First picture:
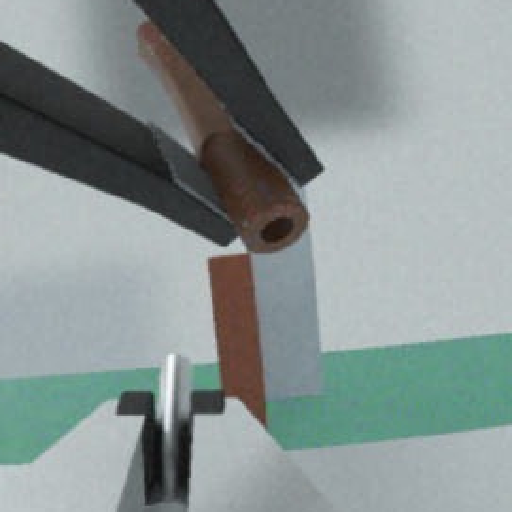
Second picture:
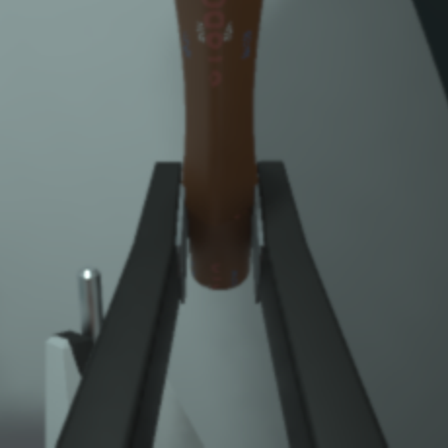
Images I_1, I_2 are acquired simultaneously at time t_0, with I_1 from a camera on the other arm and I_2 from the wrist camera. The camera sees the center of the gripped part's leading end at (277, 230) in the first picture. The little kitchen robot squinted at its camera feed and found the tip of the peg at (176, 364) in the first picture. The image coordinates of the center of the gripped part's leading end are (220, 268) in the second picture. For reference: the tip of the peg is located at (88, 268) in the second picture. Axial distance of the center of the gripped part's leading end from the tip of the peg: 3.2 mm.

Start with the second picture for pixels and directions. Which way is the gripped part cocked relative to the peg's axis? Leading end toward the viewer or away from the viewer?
away

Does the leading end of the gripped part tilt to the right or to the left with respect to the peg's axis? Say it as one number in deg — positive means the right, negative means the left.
+3

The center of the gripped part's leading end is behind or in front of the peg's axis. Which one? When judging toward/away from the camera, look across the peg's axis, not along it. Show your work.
The second picture: leading end at (220, 268), peg at (88, 268)
The first picture: leading end at (277, 230), peg at (176, 364)
Let g be the gap along the axis, d the offset away from the second picture's camera, and s the offset to the right in the second picture
s ≈ 29.6 mm
In the second picture it looks -2.1 mm out along the axis: 0.94 g + 0.34 d - 0.04 s = -2.1
In the first picture it looks 24.1 mm out along the axis: 0.58 g - 0.65 d + 0.5 s = 24.1
Solving: g = 3.2 mm, d = -11.5 mm
So: in front

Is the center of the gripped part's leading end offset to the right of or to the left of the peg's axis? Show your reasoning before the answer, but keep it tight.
Leading end at (220, 268), peg at (88, 268)
Gap along the axis ≈ 3.2 mm
Pushed straight on, it lands at (220, 281)
Its miss has a component of 132.1 px to the right
Scale that way ≈ 4.47 px/mm
Offset = 132.1 / 4.47 = 29.6 mm
So: right
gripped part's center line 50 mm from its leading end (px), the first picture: (188, 78)
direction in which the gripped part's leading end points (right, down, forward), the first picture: [0.30, 0.77, -0.56]
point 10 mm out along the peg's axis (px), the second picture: (85, 228)
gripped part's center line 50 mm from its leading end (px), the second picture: (219, 74)
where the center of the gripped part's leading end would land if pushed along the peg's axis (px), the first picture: (279, 237)
